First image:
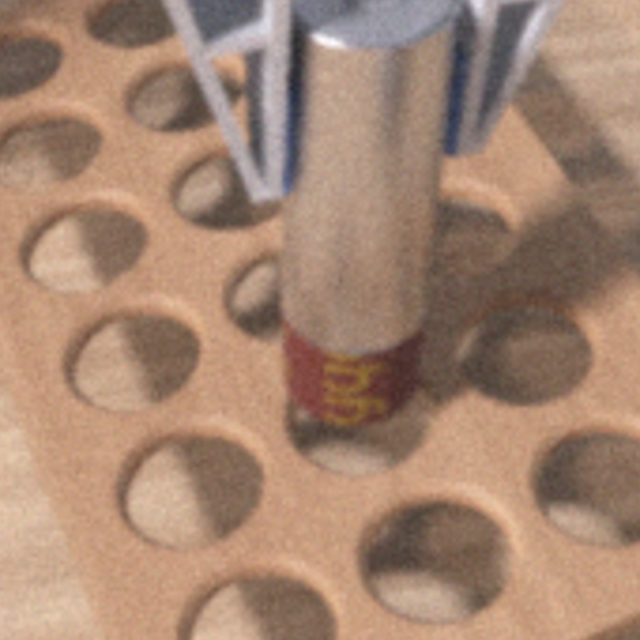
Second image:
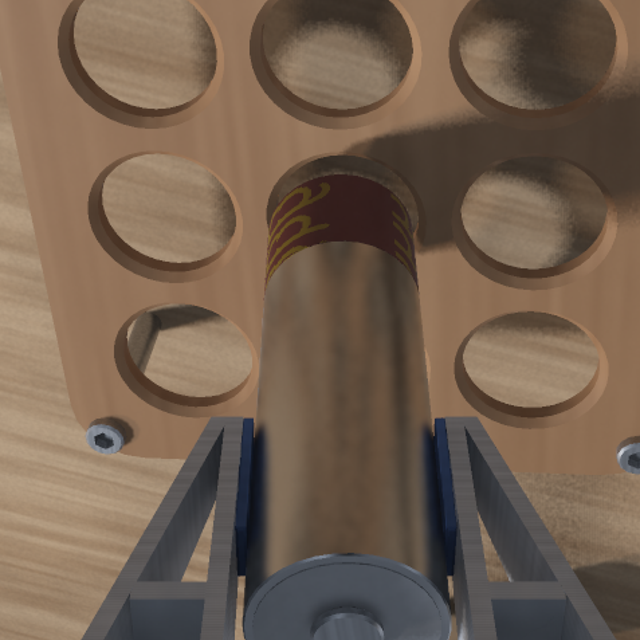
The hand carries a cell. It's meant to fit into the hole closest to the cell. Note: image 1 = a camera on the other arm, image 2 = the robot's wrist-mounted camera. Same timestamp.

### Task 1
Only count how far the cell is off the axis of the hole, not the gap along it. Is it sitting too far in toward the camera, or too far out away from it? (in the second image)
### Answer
Too far in toward the camera

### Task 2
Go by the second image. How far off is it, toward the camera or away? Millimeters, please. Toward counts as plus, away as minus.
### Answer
+2.3 mm

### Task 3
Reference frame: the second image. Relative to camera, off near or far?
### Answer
Near

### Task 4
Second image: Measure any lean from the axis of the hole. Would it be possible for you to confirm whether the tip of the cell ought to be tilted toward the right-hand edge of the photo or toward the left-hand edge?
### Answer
It ought to be tilted toward the right-hand edge.

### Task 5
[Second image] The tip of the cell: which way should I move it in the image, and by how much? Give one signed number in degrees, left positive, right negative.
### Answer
-7°

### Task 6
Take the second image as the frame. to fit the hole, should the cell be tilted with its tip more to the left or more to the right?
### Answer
right
